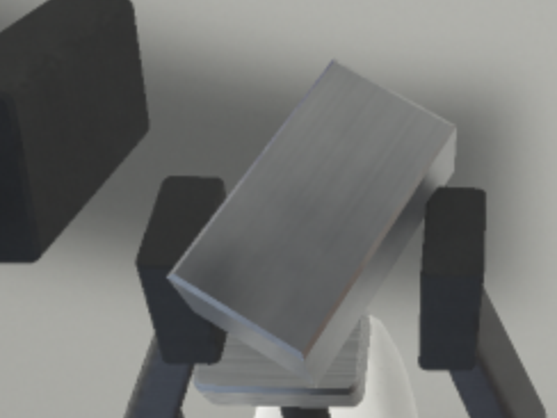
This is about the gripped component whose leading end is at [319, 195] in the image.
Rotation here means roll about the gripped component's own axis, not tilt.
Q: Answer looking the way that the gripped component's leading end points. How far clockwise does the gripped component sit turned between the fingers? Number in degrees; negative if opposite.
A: -28
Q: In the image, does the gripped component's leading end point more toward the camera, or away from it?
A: Toward
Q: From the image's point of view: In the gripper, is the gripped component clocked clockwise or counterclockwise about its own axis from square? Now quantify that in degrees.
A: Clockwise, 28°
